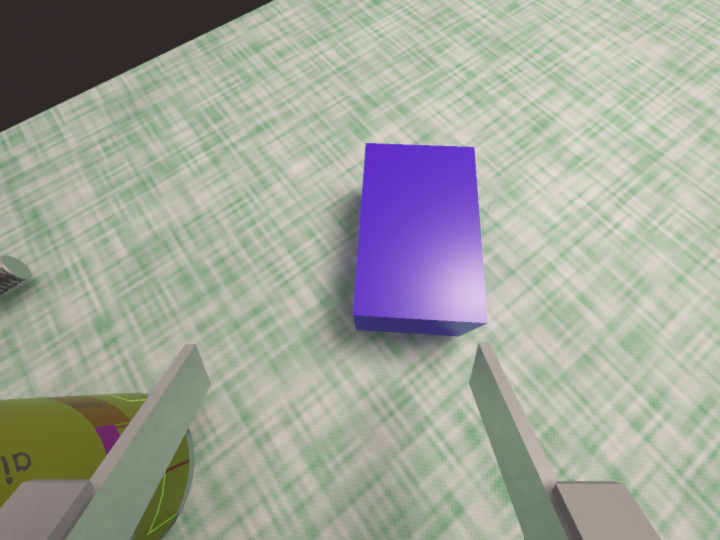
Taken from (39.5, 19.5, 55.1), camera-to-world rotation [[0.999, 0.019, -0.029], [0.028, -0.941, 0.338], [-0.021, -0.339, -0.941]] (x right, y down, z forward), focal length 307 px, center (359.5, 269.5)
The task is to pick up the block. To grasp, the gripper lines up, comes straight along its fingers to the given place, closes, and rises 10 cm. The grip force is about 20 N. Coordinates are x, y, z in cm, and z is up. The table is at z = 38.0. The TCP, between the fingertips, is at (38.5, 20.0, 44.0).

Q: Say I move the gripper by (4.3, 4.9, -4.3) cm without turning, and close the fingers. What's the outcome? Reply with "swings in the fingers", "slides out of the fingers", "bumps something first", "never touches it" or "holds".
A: holds
